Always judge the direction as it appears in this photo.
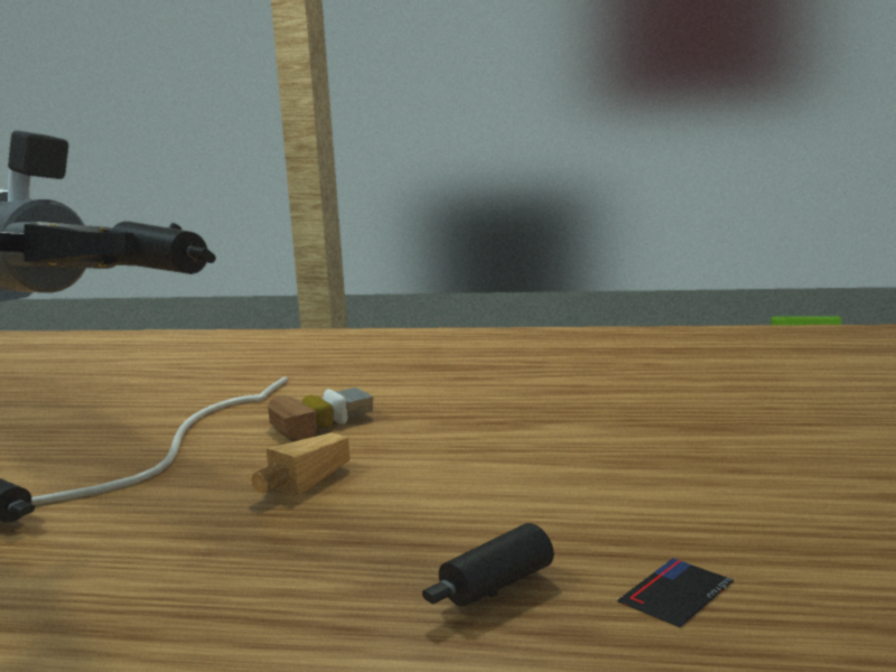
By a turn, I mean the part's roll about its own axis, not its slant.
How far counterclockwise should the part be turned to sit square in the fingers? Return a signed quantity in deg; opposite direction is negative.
31
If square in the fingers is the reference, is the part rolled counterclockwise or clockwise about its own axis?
clockwise
